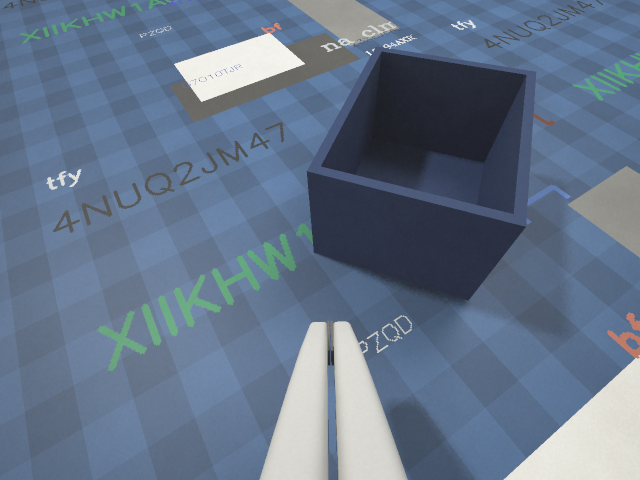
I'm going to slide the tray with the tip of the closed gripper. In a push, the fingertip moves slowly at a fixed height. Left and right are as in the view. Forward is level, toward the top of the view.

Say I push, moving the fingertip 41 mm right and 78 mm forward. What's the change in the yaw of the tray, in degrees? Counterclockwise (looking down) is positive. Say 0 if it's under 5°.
0

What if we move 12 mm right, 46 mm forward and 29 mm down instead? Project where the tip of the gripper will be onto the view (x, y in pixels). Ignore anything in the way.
(355, 251)
